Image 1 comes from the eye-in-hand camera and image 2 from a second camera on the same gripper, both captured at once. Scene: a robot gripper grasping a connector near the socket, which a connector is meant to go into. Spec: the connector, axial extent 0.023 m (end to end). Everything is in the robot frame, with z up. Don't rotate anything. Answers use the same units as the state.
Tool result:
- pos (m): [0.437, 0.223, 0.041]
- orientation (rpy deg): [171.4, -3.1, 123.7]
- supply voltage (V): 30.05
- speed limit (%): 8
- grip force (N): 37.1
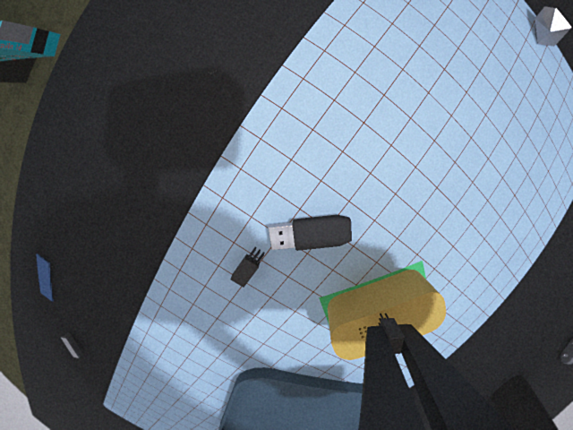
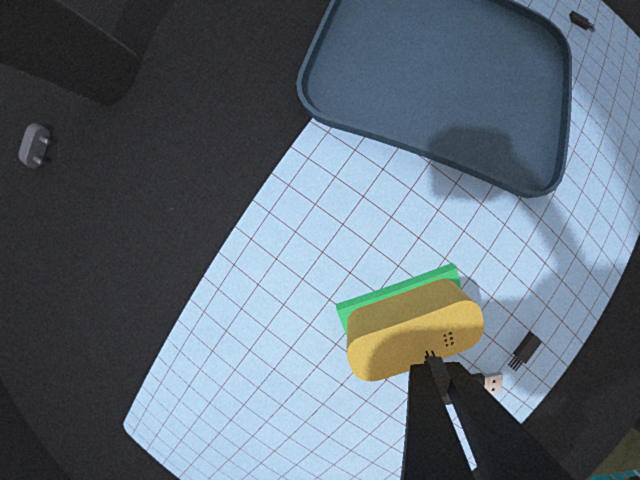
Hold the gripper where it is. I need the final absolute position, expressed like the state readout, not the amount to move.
[0.437, 0.223, 0.041]
